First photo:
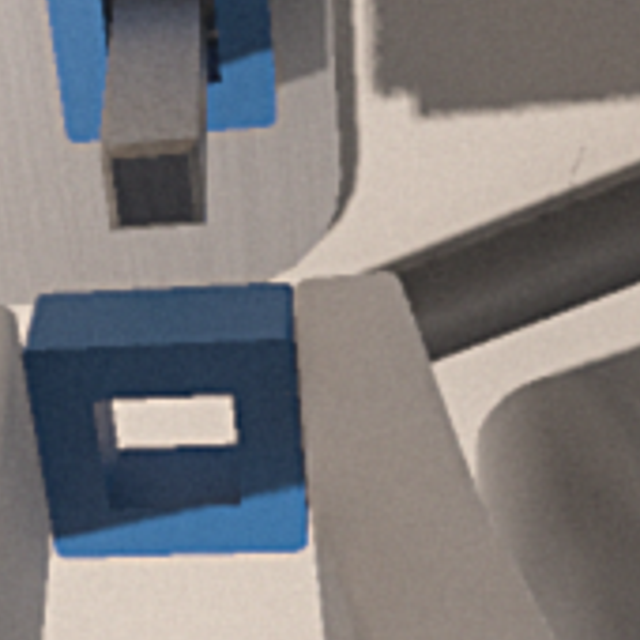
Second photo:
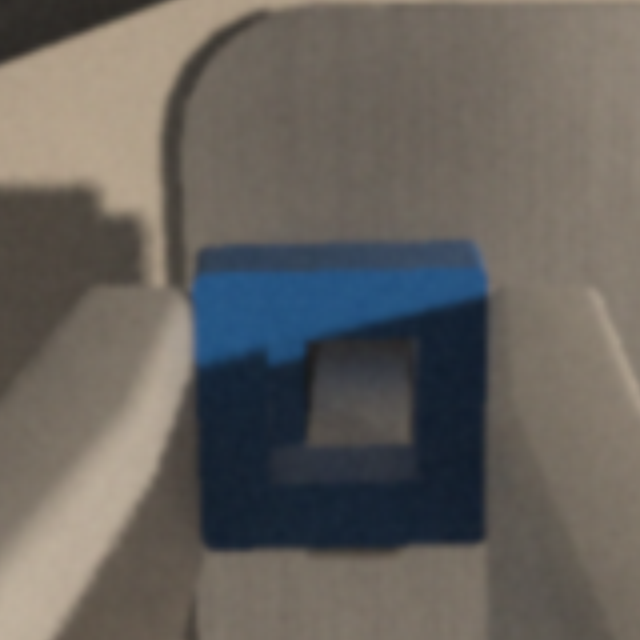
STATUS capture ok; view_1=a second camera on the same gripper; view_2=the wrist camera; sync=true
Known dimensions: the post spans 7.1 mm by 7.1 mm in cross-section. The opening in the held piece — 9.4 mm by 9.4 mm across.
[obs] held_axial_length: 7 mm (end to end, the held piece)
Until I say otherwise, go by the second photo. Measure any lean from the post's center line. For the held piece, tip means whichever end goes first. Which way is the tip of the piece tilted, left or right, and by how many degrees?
Left, 3 degrees
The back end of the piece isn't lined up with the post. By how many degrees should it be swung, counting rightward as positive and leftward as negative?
-3°
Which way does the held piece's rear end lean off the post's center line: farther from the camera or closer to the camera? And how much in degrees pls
1° closer
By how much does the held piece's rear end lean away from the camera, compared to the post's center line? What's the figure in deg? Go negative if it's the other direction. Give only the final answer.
-1
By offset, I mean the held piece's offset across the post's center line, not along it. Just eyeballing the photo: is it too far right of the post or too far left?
It's too far left.
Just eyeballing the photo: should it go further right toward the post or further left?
It should go further right.
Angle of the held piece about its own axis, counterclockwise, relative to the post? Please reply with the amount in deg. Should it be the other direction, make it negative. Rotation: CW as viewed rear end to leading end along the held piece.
0
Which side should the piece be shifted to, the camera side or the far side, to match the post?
The far side, 12.3 mm.
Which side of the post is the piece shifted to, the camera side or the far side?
The camera side, 12.3 mm.
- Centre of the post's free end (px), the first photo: (152, 190)
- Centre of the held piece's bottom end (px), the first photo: (175, 393)
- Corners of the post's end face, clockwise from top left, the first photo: (110, 159), (187, 152), (194, 221), (119, 227)
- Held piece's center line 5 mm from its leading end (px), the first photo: (171, 434)
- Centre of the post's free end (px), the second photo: (355, 514)
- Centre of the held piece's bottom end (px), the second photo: (340, 377)
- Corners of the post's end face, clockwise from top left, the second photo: (314, 477), (394, 476), (395, 551), (316, 551)
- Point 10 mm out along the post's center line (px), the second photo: (351, 567)
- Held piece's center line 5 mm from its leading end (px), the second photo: (342, 400)
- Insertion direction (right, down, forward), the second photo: [0.00, -0.30, 0.95]
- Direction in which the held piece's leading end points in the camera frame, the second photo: [-0.06, -0.29, 0.96]
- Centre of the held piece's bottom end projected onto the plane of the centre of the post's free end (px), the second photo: (344, 343)
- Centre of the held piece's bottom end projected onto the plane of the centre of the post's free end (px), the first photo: (177, 335)
